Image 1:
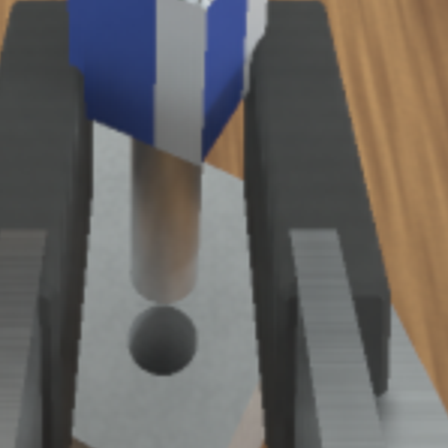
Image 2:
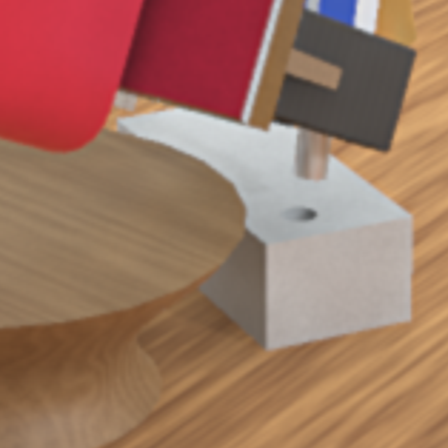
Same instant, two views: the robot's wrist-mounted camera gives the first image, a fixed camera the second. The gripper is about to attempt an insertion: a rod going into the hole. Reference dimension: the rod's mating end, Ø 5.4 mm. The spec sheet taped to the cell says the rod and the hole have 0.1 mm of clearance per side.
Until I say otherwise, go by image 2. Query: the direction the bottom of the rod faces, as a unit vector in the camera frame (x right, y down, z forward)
[-0.11, 0.98, 0.17]
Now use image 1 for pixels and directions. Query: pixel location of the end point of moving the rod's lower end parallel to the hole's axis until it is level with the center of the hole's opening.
[163, 307]
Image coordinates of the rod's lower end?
[164, 273]
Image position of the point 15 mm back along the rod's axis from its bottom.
[167, 140]
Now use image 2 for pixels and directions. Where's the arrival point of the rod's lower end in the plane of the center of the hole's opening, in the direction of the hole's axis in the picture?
[309, 209]
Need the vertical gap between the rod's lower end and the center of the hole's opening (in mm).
5.7
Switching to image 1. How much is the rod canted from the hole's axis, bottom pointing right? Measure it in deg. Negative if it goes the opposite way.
0
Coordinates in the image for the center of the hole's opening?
[162, 339]
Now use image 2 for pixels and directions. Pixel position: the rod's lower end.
[309, 175]
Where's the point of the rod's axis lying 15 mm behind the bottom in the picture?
[321, 83]
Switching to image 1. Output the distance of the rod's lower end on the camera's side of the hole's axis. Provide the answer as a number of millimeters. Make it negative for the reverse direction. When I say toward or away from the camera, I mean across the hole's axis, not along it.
-2.6
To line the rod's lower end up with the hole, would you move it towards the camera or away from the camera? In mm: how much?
2.6 mm towards
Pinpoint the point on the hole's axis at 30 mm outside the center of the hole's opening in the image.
[165, 135]
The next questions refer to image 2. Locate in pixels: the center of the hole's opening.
[299, 214]
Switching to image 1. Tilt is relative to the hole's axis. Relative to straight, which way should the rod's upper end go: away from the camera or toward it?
Its upper end should go toward the camera.
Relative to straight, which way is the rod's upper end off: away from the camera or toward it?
Its upper end is off away from the camera.
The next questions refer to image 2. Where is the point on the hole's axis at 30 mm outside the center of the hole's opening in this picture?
[300, 35]
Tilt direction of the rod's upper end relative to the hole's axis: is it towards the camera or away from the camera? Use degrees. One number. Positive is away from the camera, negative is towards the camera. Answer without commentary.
+9
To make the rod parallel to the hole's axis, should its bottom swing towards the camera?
No
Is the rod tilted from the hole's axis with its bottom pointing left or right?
Left
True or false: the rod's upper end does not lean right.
false
